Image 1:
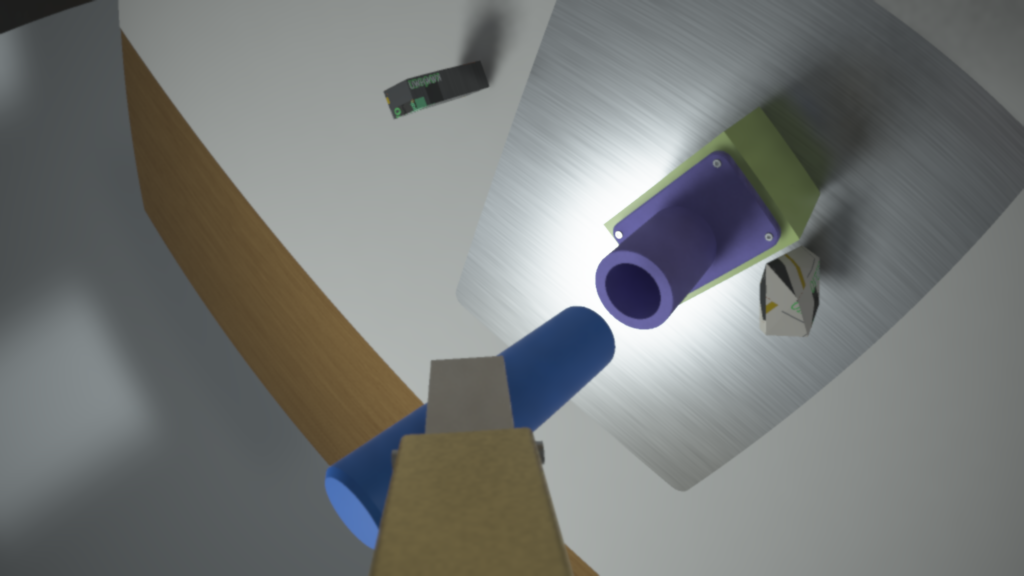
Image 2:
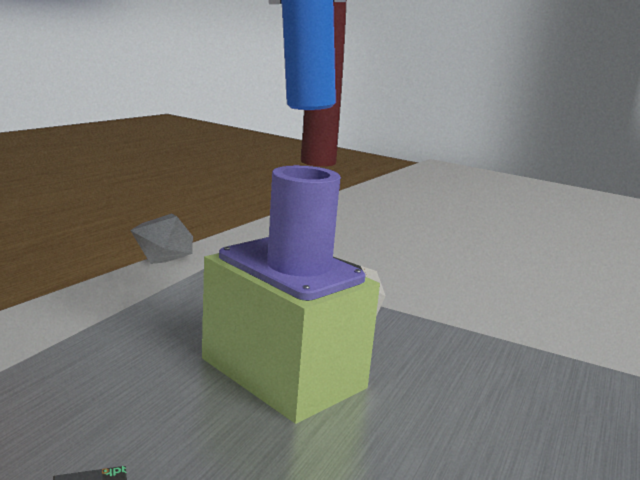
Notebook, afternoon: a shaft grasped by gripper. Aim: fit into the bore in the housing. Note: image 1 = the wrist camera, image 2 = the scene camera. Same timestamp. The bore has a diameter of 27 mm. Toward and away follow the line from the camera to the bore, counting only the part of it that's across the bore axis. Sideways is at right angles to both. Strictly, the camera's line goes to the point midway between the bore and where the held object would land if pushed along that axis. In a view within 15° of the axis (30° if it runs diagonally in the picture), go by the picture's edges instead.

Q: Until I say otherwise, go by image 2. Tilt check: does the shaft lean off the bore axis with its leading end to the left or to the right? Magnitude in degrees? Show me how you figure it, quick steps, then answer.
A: Leading end at (311, 106)
50 mm back along its center line: (307, 9)
If it were straight, that would be at (318, 9)
The difference has a component of 10.8 px to the left
At about 1.93 px/mm, that's 10.8 / 1.93 = 5.6 mm
Its rear end leans asin(5.6 / 50) = 6° that way, so its leading end points to the right
Answer: right, 6 deg

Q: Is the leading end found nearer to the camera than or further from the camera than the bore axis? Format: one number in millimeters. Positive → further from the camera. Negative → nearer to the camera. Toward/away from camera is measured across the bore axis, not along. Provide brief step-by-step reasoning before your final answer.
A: Image 2: leading end at (311, 106), bore at (306, 173)
Image 1: leading end at (587, 336), bore at (632, 291)
Let g be the gap along the axis, d the offset away from image 2's camera, and s the offset to the right in image 2
s ≈ -0.1 mm
In image 2 it looks 36.1 mm out along the axis: 0.97 g + 0.23 d = 36.1
In image 1 it looks -0.1 mm across the axis (down is positive): 0.82 d + 0.57 s = -0.1
Solving: g = 37.2 mm, d = -0.1 mm
Answer: -0.1
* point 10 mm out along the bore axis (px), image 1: (621, 302)
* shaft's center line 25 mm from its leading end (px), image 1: (549, 366)
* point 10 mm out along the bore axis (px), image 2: (307, 156)
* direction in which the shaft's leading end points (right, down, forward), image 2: [0.03, 0.94, 0.33]
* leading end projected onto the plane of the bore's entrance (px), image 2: (306, 173)
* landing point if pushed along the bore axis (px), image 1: (632, 291)
